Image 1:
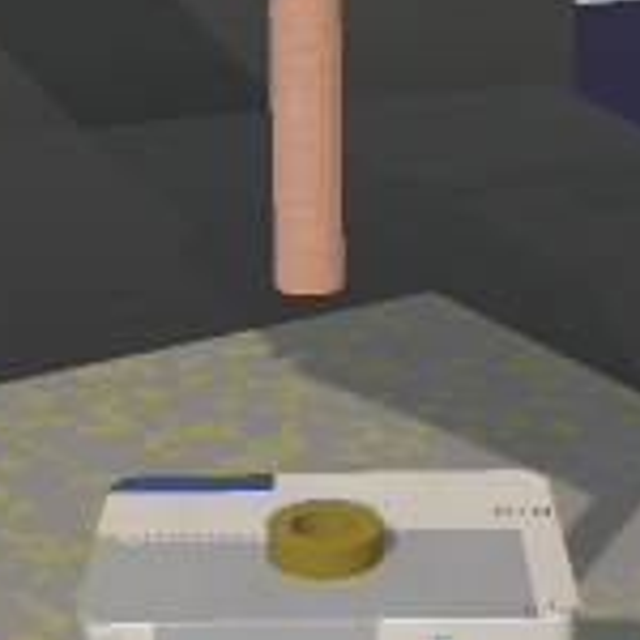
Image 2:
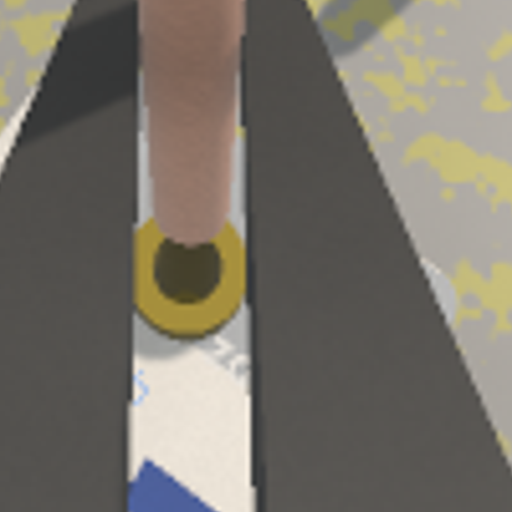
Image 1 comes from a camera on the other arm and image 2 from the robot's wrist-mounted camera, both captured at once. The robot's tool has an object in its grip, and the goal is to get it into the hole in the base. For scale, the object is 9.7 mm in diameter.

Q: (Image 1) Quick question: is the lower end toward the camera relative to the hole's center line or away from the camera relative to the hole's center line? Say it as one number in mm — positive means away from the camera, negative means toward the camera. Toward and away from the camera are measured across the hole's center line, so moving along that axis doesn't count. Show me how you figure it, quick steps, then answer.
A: Image 1: lower end at [309, 284], hole at [324, 523]
Image 2: lower end at [190, 204], hole at [187, 266]
Let g be the gap along the axis, d the offset away from image 1's camera, and s the offset to the right in image 1
s ≈ -1.3 mm
In image 1 it looks 34.4 mm out along the axis: 0.9 g + 0.43 d = 34.4
In image 2 it looks 7.0 mm out along the axis: 0.25 g - 0.84 d + 0.49 s = 7.0
Solving: g = 37.3 mm, d = 2.0 mm
Final answer: 2.0
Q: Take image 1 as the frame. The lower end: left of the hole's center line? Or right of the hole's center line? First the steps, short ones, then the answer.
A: Lower end at [309, 284], hole at [324, 523]
Gap along the axis ≈ 37.3 mm
Pushed straight in, it lands at [316, 518]
Its miss has a component of 8.4 px left
Scale that way ≈ 6.65 px/mm
Offset = 8.4 / 6.65 = 1.3 mm
Final answer: Left
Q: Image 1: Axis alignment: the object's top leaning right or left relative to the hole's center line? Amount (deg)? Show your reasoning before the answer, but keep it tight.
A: Lower end at [309, 284]
30 mm back along its center line: [306, 79]
If it were straight, that would be at [303, 79]
The difference has a component of 2.5 px right
At about 7.2 px/mm, that's 2.5 / 7.2 = 0.3 mm
Its top leans asin(0.3 / 30) = 1° that way, so its lower end points left
Final answer: Right, 1 degree
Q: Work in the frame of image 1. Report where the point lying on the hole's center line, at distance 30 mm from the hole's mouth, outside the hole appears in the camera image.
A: [319, 336]
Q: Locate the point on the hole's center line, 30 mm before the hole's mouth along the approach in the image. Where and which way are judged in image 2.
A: [190, 202]
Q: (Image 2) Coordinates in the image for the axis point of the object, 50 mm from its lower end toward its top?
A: [190, 43]
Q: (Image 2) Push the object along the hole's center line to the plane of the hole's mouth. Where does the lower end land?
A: [187, 283]
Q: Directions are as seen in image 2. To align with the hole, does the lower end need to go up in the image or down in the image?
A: Up
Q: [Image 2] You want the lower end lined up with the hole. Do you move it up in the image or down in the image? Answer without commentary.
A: Up
